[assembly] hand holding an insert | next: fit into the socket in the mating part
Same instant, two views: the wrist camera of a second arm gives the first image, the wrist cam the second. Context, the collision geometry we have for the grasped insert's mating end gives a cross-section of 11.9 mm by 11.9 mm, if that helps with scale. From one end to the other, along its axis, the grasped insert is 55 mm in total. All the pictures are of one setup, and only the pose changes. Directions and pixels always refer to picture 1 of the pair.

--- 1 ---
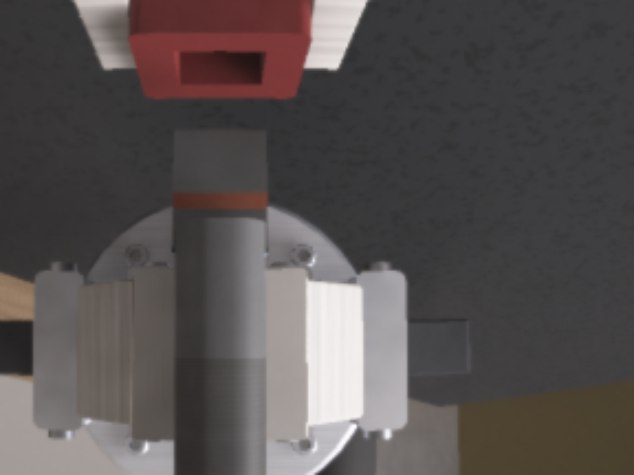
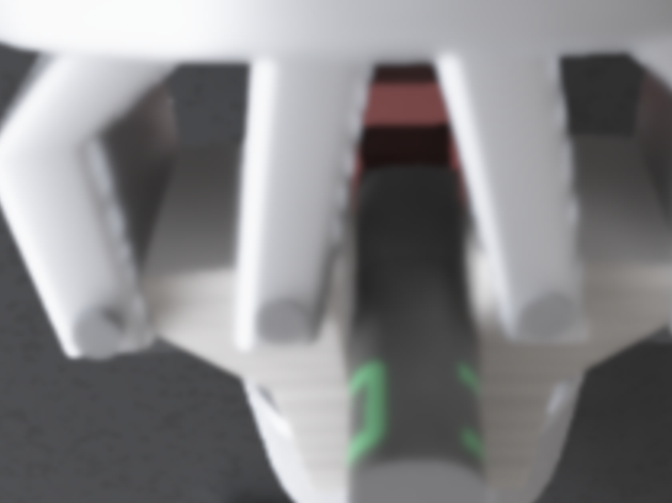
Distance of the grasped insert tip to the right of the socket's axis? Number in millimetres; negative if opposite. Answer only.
0.0
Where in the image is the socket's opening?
(220, 69)
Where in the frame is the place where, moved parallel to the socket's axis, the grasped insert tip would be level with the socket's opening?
(220, 69)

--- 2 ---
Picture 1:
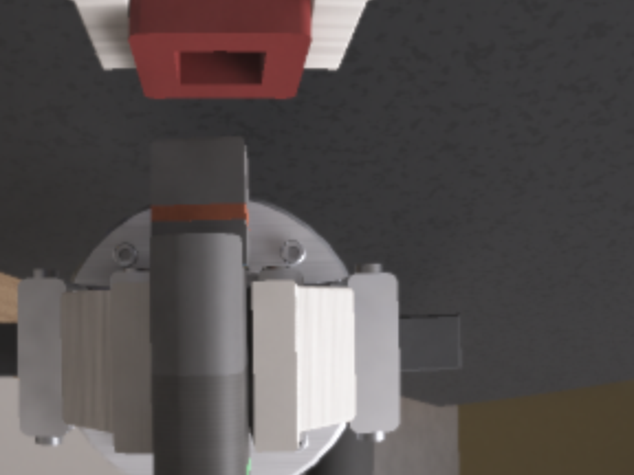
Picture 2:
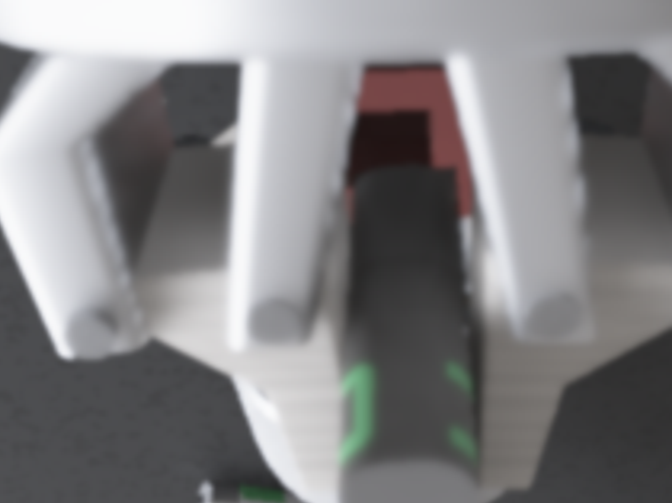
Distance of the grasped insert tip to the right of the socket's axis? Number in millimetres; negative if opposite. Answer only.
-2.5
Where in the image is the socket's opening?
(220, 69)
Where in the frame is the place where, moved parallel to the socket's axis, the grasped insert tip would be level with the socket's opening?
(202, 66)

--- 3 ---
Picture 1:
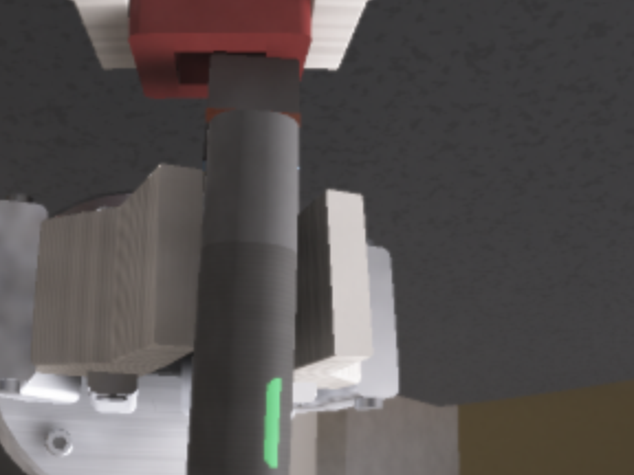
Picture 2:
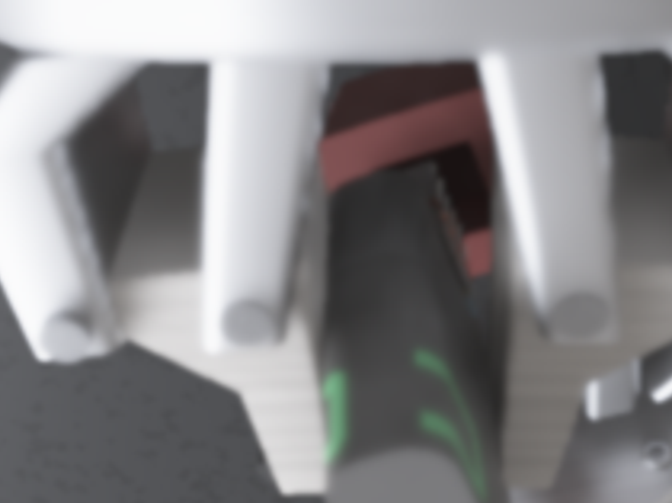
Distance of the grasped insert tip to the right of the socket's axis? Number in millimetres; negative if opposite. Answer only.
4.6
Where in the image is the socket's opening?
(220, 69)
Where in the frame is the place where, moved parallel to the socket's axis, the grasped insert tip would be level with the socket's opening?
(252, 68)

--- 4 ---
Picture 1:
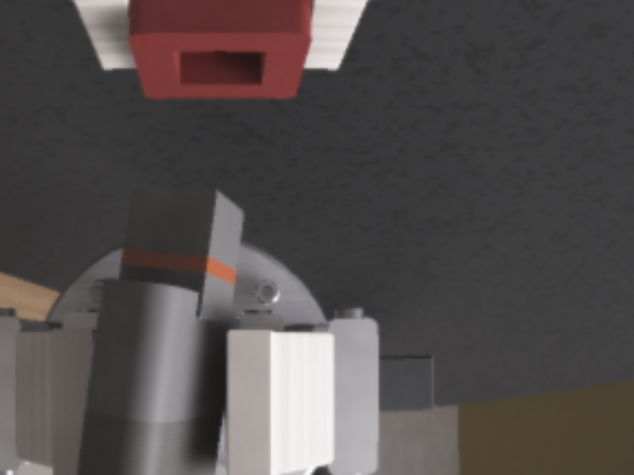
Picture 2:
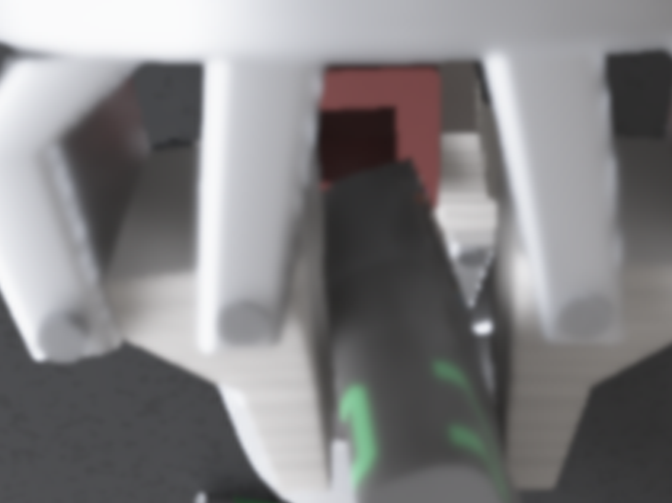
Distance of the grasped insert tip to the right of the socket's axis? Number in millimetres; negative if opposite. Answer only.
-4.0
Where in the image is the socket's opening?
(220, 69)
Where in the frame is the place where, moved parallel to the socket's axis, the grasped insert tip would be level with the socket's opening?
(192, 73)

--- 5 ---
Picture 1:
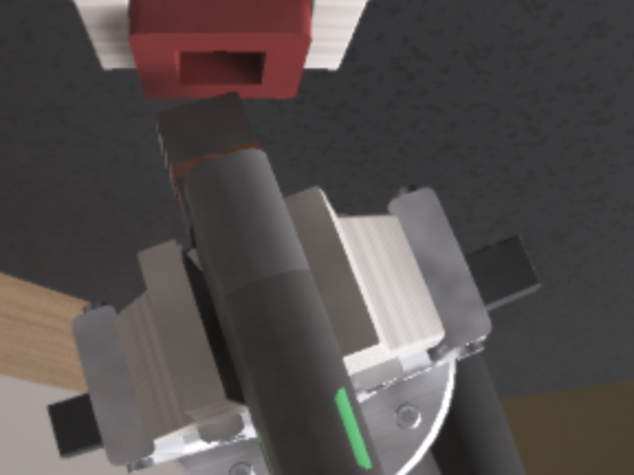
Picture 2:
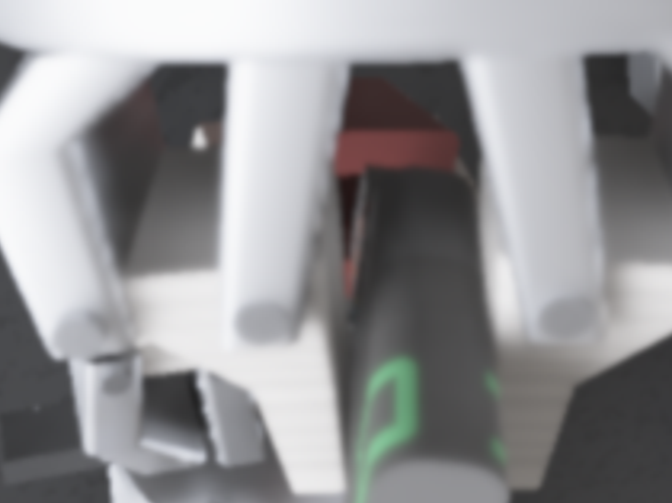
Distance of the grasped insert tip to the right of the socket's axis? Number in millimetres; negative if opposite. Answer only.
-3.2
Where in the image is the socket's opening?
(220, 69)
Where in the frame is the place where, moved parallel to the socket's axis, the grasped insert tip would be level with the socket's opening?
(197, 79)

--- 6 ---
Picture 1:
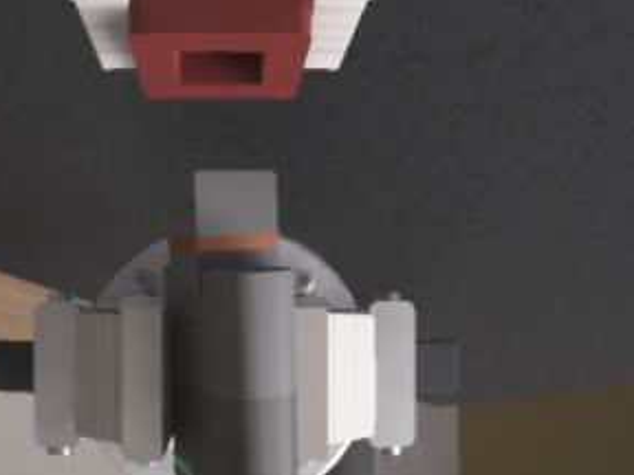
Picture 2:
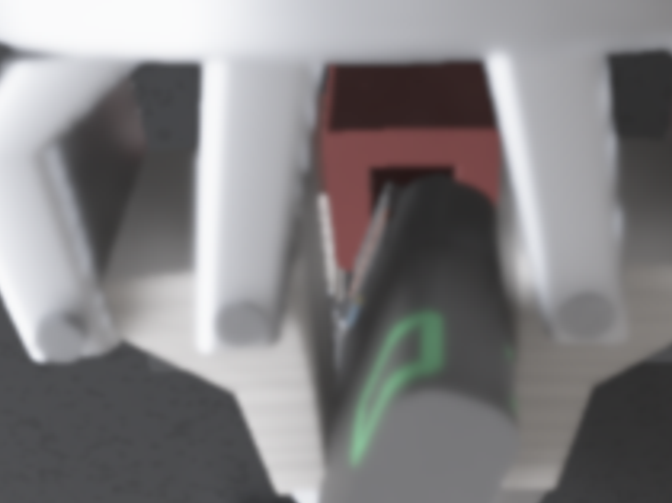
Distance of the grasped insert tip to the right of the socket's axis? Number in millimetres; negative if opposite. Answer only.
-0.1
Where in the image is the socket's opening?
(220, 69)
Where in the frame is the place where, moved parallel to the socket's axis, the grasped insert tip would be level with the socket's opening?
(219, 80)
